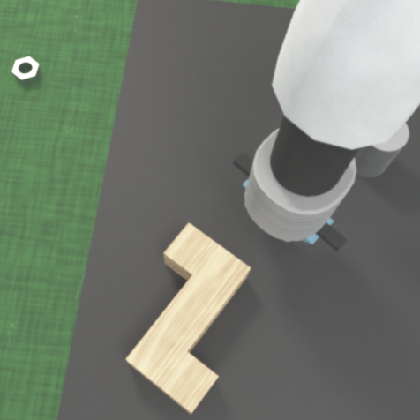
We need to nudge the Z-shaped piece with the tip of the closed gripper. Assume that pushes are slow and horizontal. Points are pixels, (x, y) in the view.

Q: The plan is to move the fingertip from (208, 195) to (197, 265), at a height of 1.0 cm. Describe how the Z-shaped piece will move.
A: It slides along with almost no turn.
